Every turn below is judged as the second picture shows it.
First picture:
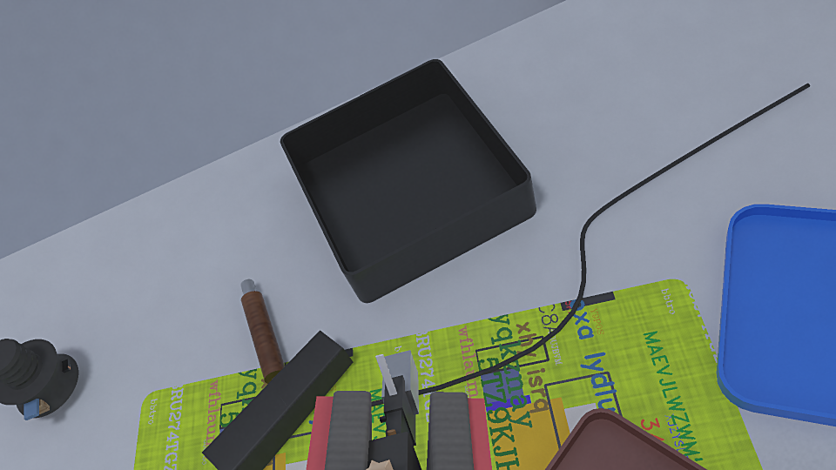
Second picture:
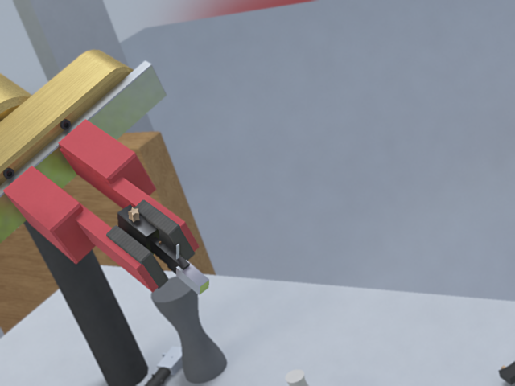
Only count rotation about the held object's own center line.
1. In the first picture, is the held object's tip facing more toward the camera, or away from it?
Away
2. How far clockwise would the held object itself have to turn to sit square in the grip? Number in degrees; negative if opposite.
-17
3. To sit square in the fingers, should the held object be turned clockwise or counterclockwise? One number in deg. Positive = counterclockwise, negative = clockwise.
+17
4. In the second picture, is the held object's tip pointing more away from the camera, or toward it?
Toward
